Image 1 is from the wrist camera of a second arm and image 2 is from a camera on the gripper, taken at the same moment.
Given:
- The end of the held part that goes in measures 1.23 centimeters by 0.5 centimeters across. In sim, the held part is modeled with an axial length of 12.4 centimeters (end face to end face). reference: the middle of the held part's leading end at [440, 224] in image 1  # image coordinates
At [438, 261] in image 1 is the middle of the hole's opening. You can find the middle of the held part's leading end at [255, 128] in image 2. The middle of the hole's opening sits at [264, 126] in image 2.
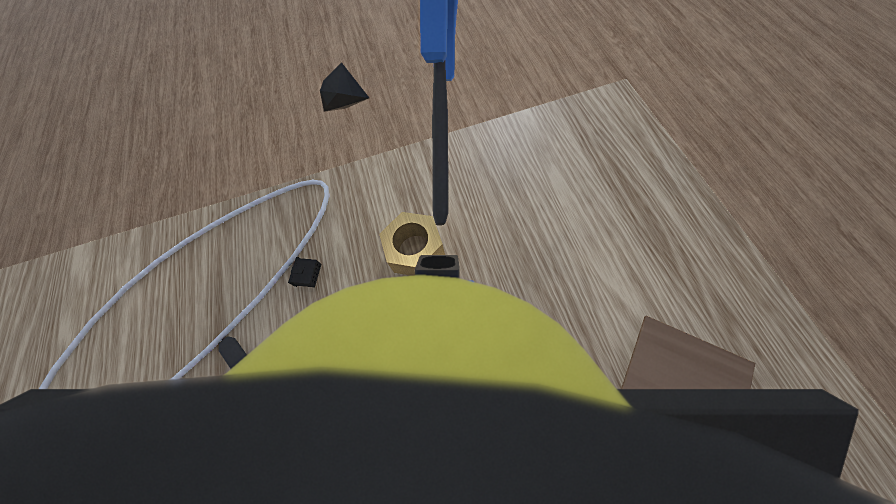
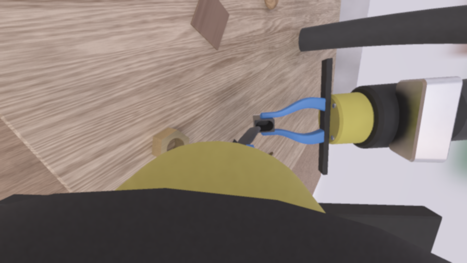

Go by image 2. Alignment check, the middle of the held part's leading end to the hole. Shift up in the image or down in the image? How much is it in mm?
Up, 0.2 mm
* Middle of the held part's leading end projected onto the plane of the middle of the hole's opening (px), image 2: [254, 126]
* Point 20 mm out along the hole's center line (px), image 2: [267, 130]
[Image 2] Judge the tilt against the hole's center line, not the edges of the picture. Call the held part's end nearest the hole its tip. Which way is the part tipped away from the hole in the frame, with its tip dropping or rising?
rising
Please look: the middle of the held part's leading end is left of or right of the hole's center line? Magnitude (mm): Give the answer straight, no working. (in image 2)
Left, 10.9 mm
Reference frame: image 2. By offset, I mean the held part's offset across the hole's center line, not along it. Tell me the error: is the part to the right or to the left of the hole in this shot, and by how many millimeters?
To the left, 10.9 millimeters
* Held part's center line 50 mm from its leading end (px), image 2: [243, 143]
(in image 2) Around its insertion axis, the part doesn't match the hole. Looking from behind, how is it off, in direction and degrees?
Counter-clockwise by 9°
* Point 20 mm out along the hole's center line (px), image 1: [437, 204]
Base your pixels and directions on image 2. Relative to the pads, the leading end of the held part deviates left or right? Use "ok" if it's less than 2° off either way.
Right
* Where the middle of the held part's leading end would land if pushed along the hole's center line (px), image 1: [440, 255]
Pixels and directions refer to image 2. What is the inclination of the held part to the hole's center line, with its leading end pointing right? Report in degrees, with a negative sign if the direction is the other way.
14
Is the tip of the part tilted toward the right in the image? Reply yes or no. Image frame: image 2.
yes
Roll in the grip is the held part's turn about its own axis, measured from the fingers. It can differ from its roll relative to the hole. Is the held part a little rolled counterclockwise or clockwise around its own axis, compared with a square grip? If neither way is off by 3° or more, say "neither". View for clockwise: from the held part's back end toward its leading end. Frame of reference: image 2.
Counterclockwise
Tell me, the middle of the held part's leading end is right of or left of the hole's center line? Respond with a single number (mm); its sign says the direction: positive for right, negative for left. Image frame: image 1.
1.0
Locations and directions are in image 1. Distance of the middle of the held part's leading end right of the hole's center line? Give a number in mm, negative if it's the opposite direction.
1.0
